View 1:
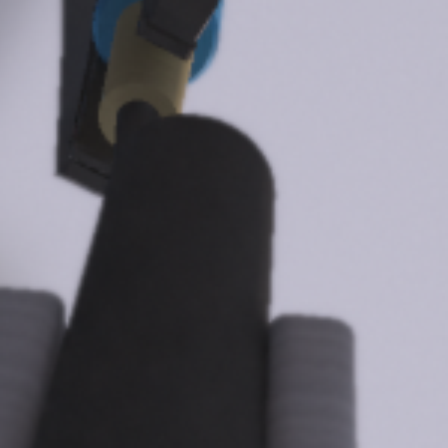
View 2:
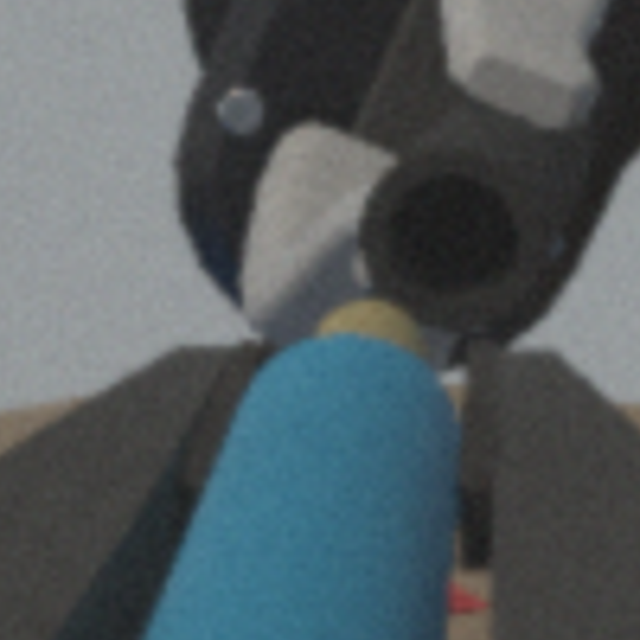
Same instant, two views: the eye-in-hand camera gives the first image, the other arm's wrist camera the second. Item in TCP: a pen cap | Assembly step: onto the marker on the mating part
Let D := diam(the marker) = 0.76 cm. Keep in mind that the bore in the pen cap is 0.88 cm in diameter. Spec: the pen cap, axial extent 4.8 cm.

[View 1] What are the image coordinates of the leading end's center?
[193, 189]
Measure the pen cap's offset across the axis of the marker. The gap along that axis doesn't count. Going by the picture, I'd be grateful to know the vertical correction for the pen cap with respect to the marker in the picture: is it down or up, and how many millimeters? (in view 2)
Down, 3.9 mm
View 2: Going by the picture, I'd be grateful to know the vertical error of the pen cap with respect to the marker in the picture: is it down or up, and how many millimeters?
Up, 3.9 mm
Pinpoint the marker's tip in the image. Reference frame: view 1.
[125, 185]
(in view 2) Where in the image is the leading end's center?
[452, 239]
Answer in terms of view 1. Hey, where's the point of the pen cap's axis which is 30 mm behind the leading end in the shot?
[155, 422]
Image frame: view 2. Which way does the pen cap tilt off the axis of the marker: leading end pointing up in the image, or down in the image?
up
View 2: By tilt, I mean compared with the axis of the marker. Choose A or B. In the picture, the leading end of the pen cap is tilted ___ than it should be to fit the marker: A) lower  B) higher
B
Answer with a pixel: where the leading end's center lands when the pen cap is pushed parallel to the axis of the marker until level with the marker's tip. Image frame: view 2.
[450, 252]
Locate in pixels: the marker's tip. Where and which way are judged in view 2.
[379, 311]
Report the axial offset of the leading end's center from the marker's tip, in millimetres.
3.6 mm
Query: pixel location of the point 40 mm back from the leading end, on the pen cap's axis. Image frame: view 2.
[512, 156]
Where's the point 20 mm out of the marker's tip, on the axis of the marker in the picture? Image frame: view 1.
[93, 346]
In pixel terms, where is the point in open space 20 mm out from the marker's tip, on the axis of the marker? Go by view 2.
[396, 240]
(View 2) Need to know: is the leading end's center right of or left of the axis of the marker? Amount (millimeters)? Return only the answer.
right, 4.6 mm
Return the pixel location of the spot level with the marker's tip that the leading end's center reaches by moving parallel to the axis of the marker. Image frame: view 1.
[196, 164]
